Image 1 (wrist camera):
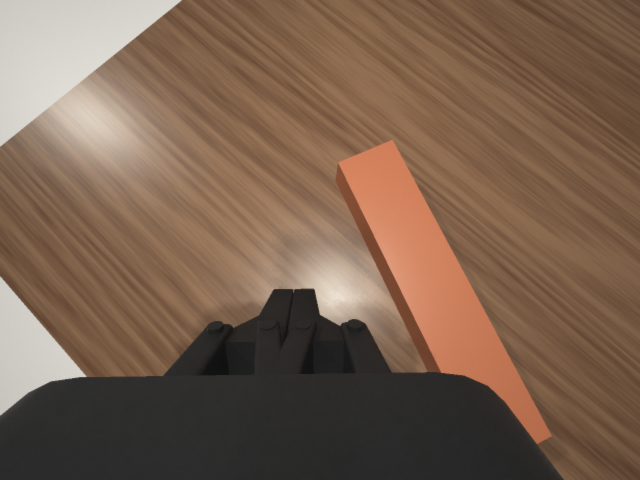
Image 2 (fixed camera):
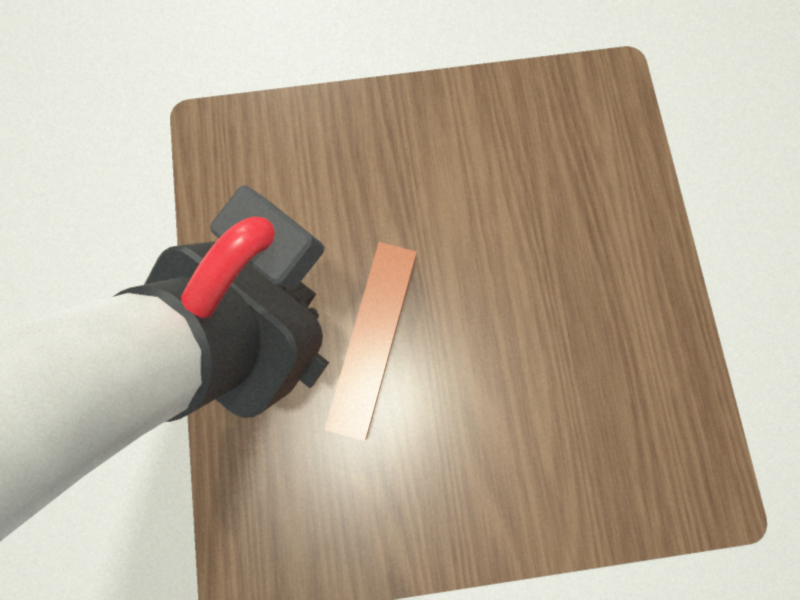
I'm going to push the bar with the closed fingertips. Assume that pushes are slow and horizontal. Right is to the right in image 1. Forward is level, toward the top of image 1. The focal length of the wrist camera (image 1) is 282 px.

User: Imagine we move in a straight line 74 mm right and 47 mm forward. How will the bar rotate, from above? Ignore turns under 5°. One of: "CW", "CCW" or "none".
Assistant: CW

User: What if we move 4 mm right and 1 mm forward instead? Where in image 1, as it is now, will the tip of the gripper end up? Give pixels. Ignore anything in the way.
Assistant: (304, 311)

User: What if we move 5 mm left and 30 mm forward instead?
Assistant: (284, 241)

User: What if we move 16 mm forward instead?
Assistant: (295, 273)
